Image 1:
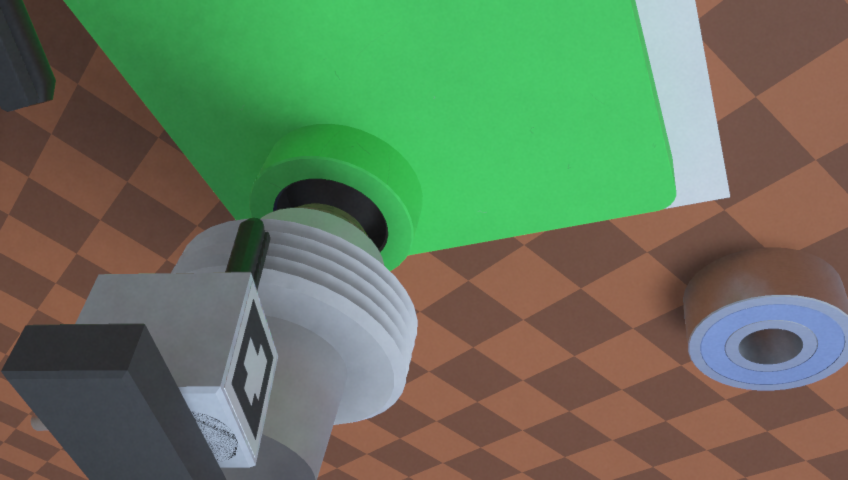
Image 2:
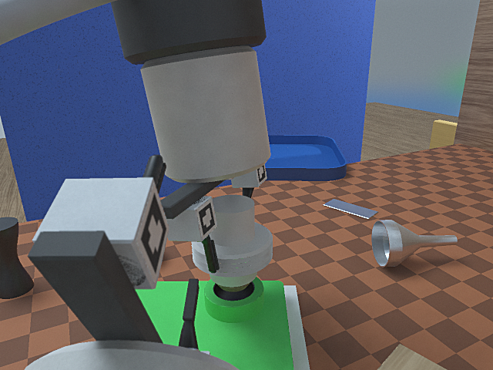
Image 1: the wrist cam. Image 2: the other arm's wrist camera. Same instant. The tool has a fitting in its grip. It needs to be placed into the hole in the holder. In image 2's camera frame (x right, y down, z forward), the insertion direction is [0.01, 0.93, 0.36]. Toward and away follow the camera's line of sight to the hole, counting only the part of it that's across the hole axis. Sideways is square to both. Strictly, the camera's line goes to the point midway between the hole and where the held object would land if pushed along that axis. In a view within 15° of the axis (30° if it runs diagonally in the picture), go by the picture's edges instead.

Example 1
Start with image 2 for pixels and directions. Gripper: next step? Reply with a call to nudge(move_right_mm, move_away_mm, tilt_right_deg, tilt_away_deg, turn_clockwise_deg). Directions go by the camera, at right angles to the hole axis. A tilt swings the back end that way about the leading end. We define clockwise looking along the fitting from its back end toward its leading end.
nudge(0.0, 0.0, 0, 0, 0)
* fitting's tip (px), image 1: [326, 235]
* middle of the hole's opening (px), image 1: [330, 224]
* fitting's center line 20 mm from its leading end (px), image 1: [299, 304]
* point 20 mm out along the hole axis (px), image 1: [304, 290]
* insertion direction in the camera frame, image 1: [0.17, -0.70, 0.69]
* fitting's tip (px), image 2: [233, 282]
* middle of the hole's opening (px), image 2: [233, 287]
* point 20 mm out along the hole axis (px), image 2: [233, 260]
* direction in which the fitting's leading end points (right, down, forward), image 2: [0.01, 0.93, 0.36]
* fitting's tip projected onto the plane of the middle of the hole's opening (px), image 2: [233, 287]
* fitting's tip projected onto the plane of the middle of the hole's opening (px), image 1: [330, 224]
